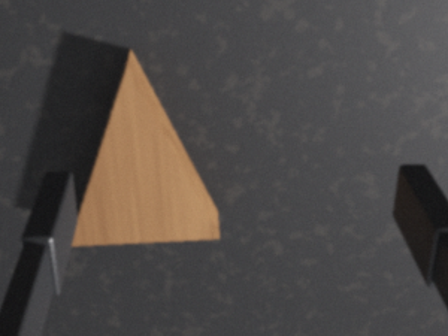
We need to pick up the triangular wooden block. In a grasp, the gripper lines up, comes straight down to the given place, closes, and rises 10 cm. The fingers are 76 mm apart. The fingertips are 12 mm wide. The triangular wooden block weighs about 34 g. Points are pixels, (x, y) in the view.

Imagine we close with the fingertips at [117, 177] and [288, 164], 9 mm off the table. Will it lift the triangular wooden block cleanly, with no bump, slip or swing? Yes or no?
No
